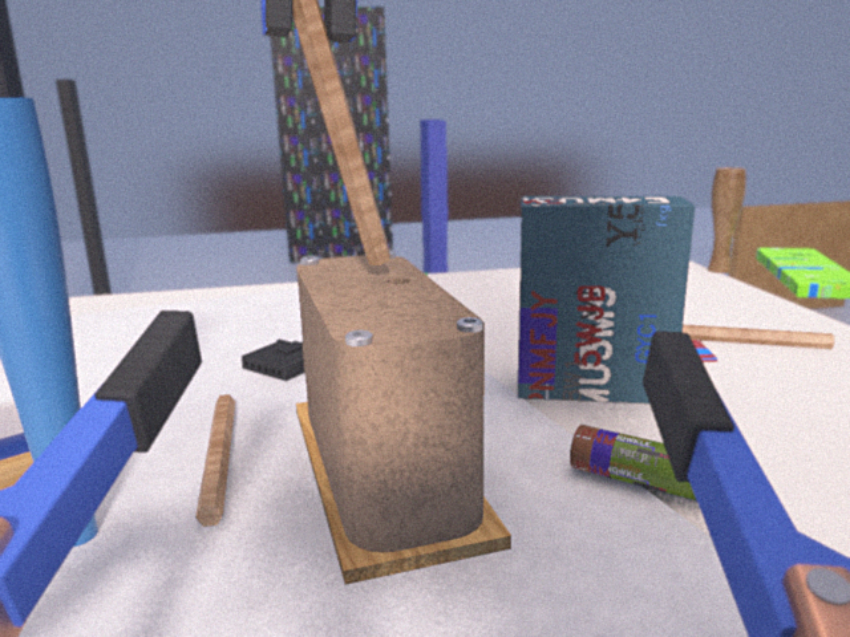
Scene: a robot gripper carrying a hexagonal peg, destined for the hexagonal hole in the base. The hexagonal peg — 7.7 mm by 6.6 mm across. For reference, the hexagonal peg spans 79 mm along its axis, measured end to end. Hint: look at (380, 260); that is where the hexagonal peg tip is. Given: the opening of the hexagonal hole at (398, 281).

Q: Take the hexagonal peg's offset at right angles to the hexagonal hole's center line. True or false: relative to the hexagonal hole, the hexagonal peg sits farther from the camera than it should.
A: True
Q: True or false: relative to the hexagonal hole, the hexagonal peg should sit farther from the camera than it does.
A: False
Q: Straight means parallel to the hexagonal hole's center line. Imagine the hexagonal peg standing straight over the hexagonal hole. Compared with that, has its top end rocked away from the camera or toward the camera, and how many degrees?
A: Toward the camera, 14.7 degrees.
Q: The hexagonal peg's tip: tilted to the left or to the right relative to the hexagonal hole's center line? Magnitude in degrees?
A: 12.3 degrees right
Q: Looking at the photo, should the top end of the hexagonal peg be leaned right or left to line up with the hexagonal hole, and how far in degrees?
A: Right, 12.3°
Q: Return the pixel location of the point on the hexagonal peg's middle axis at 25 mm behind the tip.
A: (358, 187)
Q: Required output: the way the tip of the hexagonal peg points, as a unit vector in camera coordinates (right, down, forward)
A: [0.22, 0.81, 0.54]
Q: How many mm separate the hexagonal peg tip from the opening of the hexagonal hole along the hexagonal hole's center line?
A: 6.0 mm
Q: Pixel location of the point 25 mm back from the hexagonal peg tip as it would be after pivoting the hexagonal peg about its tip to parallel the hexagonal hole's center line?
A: (376, 179)
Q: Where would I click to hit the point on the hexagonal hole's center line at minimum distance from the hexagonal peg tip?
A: (398, 262)
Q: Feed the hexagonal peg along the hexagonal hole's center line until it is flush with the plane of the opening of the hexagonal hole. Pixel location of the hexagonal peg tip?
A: (380, 278)
